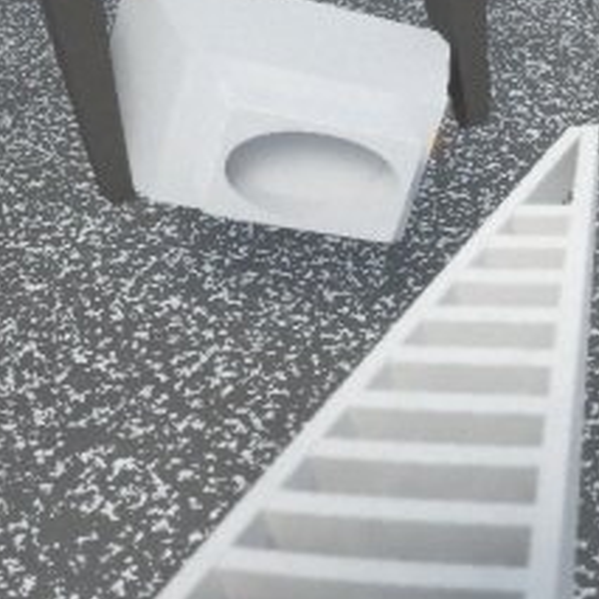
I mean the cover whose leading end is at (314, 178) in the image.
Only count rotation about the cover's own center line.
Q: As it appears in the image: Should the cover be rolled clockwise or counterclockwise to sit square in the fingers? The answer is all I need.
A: counterclockwise
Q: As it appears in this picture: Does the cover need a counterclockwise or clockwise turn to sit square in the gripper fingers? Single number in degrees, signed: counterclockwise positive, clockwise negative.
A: 19.2
